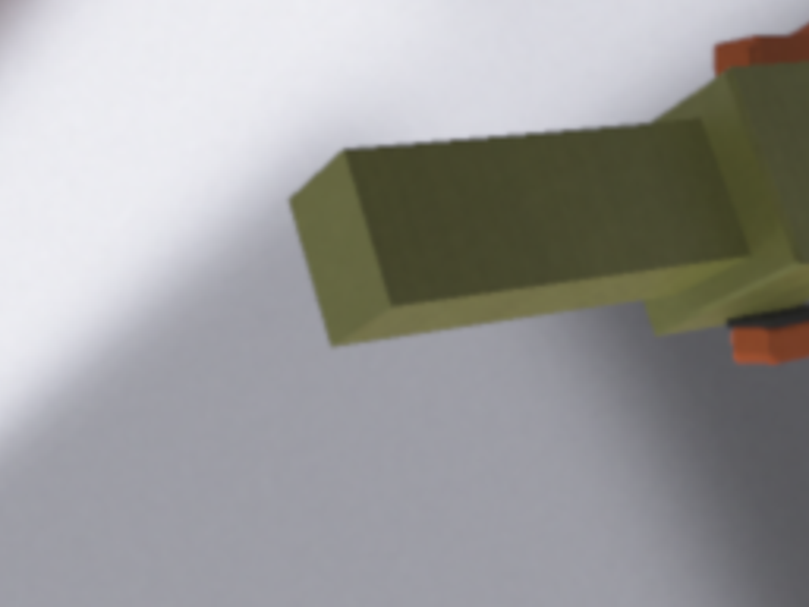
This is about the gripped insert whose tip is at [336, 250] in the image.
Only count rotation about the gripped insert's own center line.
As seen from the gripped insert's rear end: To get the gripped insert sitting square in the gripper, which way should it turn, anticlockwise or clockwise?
anticlockwise
